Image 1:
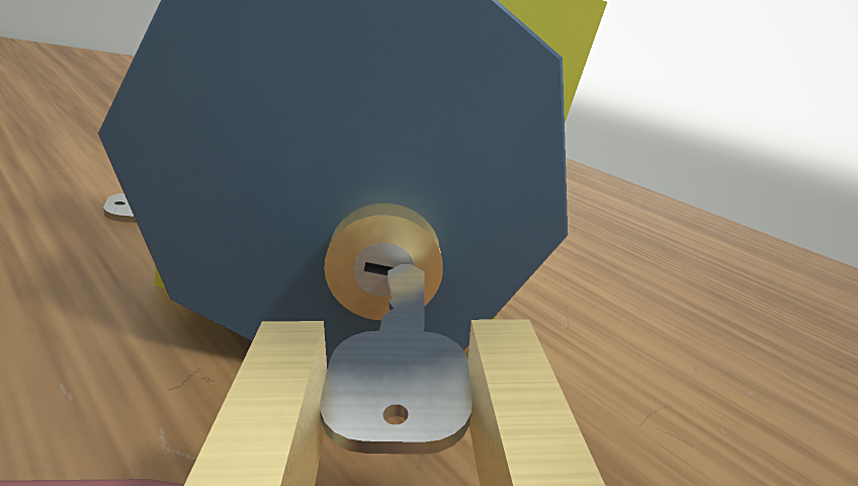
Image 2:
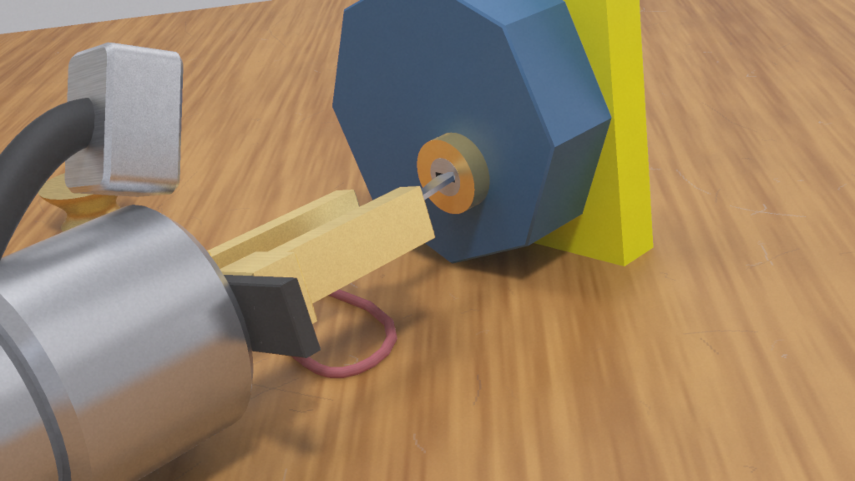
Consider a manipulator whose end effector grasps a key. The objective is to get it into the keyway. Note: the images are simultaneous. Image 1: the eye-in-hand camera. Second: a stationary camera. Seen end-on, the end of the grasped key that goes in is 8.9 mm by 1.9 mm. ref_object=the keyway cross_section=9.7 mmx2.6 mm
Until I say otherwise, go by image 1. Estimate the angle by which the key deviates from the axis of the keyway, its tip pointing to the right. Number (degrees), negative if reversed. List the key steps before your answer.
Tip at (405, 267)
30 mm back along its center line: (400, 355)
If it were straight, that would be at (408, 341)
The difference has a component of 7.8 px to the left
At about 5.43 px/mm, that's 7.8 / 5.43 = 1.4 mm
Its rear end leans asin(1.4 / 30) = 3° that way, so its tip points to the right
Final answer: 3
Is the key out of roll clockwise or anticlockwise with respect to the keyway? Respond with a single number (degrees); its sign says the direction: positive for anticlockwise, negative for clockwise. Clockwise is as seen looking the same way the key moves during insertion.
12
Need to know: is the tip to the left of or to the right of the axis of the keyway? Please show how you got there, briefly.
Tip at (405, 267), keyway at (384, 270)
Gap along the axis ≈ 1.3 mm
Pushed straight in, it lands at (405, 265)
Its miss has a component of 21.6 px to the right
Scale that way ≈ 4.12 px/mm
Offset = 21.6 / 4.12 = 5.2 mm
Final answer: right
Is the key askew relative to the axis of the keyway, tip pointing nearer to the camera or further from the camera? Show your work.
If it were straight, the key would be seen about 27° from end-on
It's seen about 33° from end-on
Its rear end leans 33 - 27 = 6° further from the camera, so its tip points nearer to the camera
Final answer: nearer
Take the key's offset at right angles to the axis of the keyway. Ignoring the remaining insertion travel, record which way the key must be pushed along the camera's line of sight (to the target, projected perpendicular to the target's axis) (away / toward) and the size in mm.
Away, 1.4 mm
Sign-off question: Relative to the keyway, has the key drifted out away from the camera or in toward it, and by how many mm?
In toward the camera, 1.4 mm
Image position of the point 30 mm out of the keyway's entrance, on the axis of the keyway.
(379, 344)
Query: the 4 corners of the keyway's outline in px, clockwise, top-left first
(365, 261), (404, 269), (402, 278), (363, 271)
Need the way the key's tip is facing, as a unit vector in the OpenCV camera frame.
[-0.01, -0.50, 0.87]
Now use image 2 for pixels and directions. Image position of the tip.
(451, 174)
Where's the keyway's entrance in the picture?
(445, 177)
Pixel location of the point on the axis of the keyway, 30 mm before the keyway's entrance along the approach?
(386, 206)
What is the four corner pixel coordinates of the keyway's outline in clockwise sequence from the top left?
(435, 171), (454, 176), (455, 182), (436, 178)
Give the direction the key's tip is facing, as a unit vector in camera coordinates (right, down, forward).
[0.69, -0.47, 0.55]
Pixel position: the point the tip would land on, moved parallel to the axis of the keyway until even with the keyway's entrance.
(454, 173)
